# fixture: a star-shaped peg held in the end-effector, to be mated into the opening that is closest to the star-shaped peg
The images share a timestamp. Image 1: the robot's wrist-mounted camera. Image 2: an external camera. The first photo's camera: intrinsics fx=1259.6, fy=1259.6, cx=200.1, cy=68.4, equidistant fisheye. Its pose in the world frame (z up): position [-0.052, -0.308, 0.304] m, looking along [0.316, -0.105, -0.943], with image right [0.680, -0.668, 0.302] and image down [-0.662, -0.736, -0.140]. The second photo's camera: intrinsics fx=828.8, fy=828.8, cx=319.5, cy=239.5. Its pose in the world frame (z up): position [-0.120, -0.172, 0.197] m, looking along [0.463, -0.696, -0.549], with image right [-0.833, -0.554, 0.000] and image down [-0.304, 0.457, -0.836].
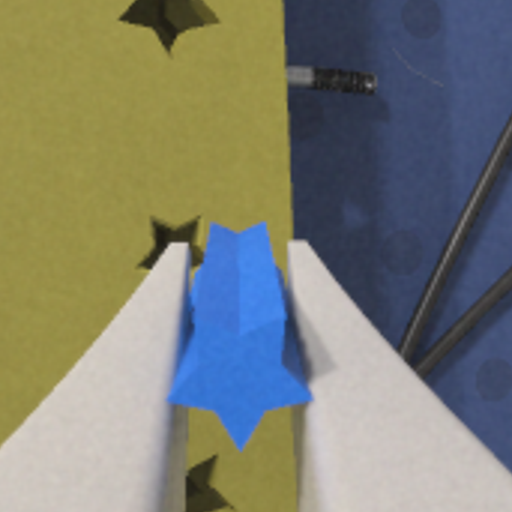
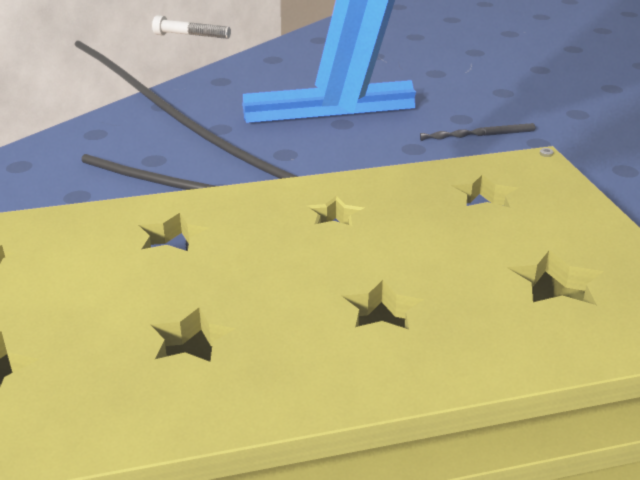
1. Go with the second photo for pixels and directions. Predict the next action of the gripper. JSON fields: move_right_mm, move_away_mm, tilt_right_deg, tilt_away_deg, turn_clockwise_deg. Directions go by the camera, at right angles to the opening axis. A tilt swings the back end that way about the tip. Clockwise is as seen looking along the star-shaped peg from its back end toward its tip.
{"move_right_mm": -1.0, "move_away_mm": 0.7, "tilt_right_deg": -12, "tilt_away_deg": 17, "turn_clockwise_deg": 0}
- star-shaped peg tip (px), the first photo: (238, 257)
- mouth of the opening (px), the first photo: (178, 253)
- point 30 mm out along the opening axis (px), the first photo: (226, 253)
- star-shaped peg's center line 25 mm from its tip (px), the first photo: (238, 279)
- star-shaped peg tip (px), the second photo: (339, 95)
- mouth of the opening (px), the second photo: (334, 211)
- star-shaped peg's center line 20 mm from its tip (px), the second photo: (355, 39)
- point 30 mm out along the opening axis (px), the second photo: (335, 123)
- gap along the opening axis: 39 mm
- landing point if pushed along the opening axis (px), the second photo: (337, 212)
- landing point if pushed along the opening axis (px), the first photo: (173, 257)

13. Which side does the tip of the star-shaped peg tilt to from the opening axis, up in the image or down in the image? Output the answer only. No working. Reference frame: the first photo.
up

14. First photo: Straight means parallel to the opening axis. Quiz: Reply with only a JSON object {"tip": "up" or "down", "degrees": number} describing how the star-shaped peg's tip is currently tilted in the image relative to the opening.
{"tip": "up", "degrees": 8}
